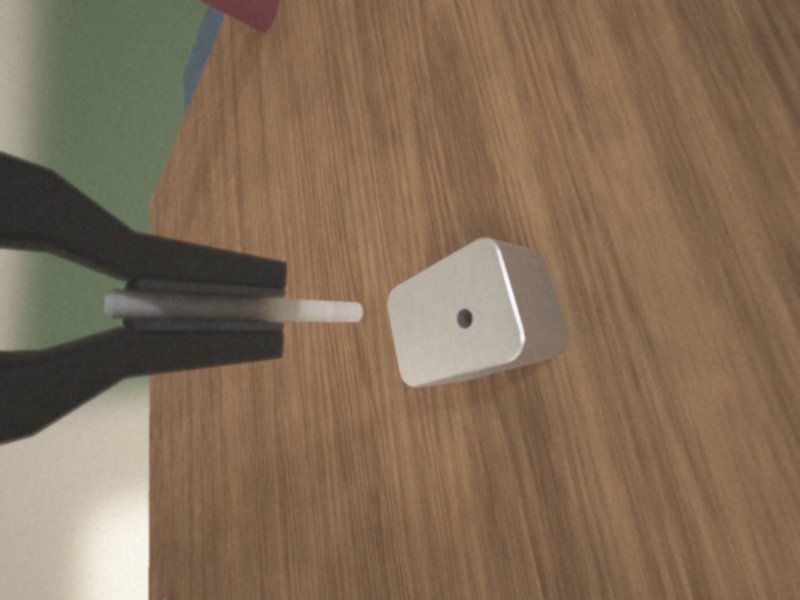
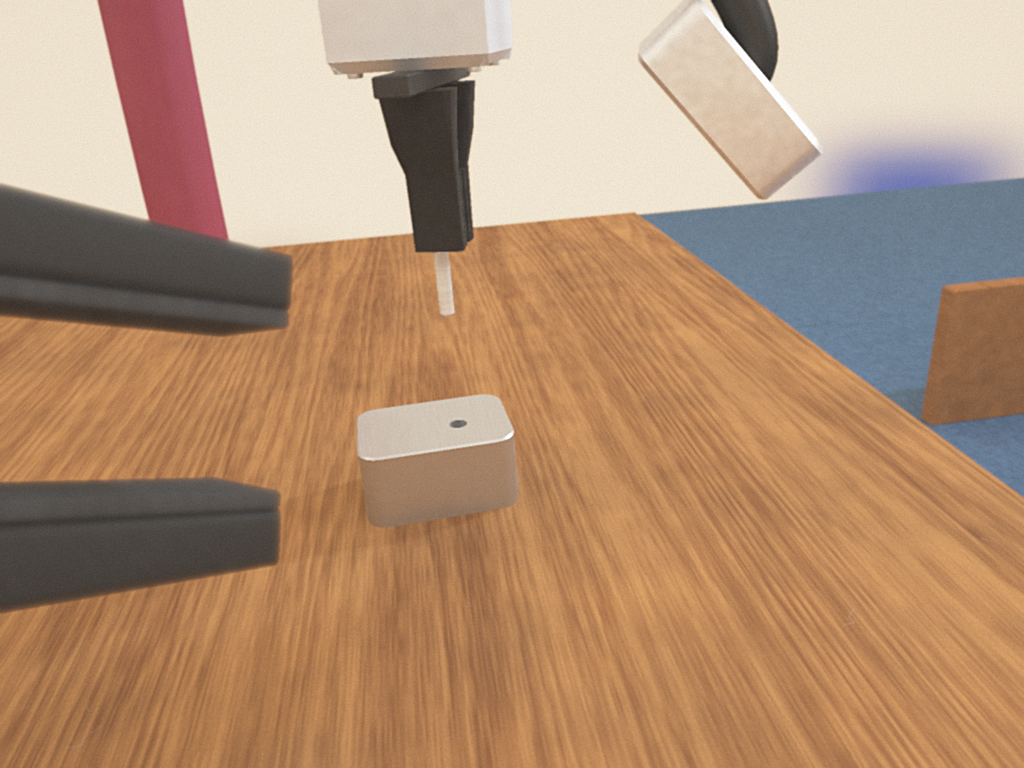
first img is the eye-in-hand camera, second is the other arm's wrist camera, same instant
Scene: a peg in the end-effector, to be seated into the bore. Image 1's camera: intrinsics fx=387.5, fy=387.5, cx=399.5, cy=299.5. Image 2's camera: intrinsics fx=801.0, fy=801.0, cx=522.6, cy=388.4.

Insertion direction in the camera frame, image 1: [0.75, 0.05, 0.66]
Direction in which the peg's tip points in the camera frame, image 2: [0.06, 0.91, 0.41]
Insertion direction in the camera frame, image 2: [0.06, 0.91, 0.41]
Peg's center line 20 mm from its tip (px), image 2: (441, 261)
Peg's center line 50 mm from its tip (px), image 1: (138, 304)
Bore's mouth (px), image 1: (464, 318)
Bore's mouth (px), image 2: (458, 423)

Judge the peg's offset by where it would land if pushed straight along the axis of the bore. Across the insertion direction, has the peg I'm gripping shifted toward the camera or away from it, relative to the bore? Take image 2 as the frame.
It has shifted away from the camera.

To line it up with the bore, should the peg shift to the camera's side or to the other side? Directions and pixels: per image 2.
the camera's side
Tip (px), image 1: (359, 312)
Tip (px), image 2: (447, 314)
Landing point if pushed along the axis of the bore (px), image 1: (464, 316)
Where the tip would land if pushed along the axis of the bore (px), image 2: (458, 422)
